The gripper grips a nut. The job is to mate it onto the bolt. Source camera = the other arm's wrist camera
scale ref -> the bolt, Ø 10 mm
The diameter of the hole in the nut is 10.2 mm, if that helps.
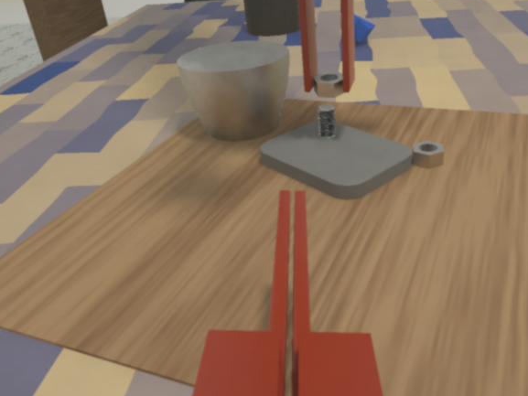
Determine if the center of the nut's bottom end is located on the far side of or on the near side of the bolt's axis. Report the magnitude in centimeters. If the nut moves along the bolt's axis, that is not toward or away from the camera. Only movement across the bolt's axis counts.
near side, 0.34 cm
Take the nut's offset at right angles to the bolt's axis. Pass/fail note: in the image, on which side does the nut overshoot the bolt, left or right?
Right
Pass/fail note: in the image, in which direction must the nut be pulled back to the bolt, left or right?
Left
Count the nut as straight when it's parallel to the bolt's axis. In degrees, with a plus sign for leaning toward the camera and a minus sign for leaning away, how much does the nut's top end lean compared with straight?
+4.7°
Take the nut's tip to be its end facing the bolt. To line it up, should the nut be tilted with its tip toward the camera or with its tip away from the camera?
Tilt it 4.7° with its tip toward the camera.
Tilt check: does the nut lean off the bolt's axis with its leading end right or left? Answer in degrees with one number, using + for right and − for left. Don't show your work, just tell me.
0.5
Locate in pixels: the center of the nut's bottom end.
(329, 91)
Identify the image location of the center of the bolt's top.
(326, 107)
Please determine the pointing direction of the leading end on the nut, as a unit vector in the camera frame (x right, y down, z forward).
[0.09, 0.81, 0.58]
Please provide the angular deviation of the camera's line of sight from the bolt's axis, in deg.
69.4 degrees
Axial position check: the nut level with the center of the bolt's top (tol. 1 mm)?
no
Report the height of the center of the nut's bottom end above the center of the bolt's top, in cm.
1.02 cm
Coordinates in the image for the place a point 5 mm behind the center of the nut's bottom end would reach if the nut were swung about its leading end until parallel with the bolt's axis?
(329, 83)
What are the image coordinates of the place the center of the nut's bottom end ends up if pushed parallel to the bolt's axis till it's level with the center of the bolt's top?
(330, 109)
